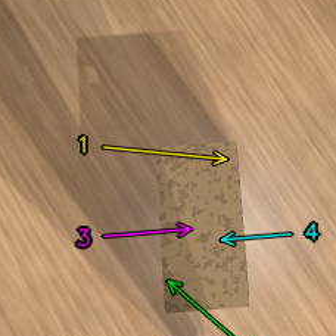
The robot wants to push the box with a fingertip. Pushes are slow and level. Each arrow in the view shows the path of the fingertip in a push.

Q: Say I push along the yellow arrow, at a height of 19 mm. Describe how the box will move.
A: It slides, and turns clockwise by about 45° (seen from above).
